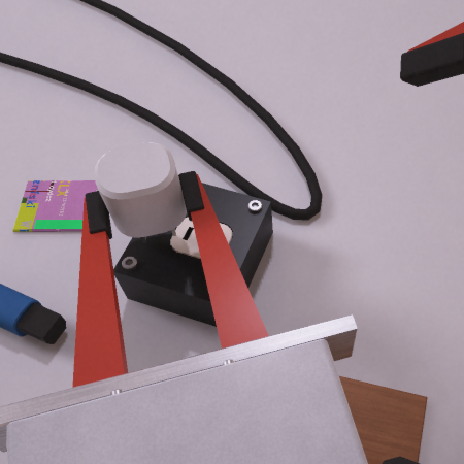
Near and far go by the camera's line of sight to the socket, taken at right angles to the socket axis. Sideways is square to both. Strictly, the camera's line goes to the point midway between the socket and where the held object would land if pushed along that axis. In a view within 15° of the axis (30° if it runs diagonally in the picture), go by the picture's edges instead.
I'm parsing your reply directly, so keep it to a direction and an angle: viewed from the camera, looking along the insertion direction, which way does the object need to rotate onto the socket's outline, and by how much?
clockwise 35°
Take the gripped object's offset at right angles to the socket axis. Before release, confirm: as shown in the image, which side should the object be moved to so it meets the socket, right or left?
Right
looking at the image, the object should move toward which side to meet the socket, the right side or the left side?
the right side
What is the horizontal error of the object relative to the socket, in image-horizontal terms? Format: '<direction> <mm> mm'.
left 16.7 mm
